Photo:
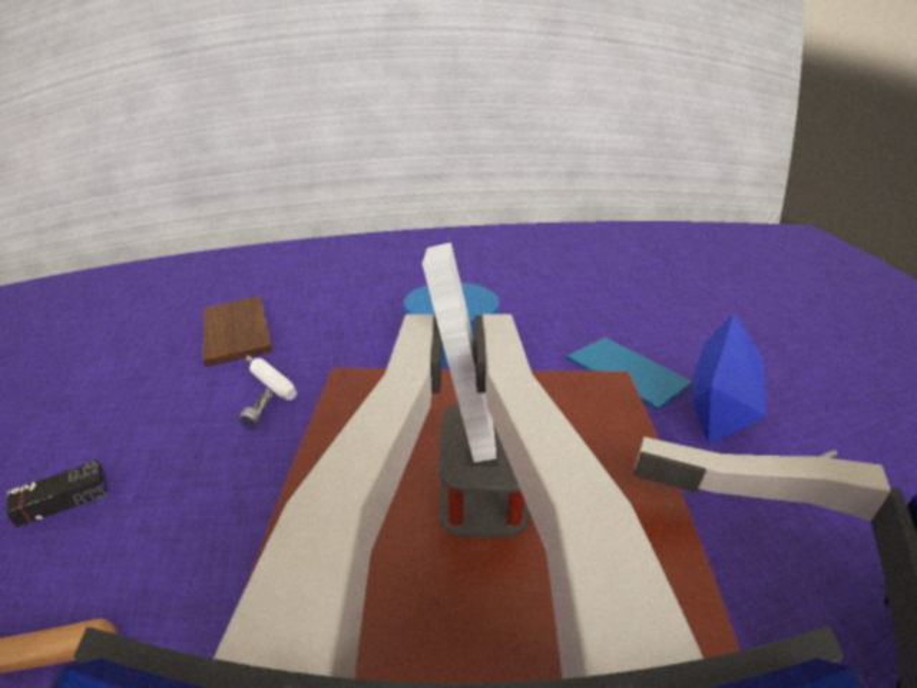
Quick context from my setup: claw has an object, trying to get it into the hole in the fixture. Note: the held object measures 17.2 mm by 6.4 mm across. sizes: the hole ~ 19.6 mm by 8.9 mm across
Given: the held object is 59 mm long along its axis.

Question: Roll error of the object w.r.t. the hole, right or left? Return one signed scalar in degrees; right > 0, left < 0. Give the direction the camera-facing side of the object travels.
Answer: 1.4
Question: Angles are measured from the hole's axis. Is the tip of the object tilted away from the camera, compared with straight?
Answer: No
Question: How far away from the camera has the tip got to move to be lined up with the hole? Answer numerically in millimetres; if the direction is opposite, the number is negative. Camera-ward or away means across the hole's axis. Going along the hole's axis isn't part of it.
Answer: 8
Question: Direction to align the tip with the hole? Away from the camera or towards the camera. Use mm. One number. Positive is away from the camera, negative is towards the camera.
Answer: 8
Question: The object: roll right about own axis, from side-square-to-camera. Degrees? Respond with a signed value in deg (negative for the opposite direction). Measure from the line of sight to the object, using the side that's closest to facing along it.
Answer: -5.9
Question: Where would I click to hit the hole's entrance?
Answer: (480, 443)
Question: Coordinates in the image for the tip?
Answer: (484, 443)
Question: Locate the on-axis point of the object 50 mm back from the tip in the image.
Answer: (445, 285)
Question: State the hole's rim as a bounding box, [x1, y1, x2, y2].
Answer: [466, 424, 495, 464]
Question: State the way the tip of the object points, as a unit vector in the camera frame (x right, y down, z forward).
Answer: [0.22, 0.90, 0.38]
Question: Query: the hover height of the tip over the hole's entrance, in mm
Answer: 8 mm
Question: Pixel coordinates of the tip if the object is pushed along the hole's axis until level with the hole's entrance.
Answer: (483, 461)
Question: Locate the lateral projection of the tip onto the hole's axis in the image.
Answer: (481, 425)
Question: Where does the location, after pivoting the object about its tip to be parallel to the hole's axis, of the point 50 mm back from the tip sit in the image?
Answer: (489, 288)
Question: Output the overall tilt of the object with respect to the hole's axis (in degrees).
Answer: 14.3°
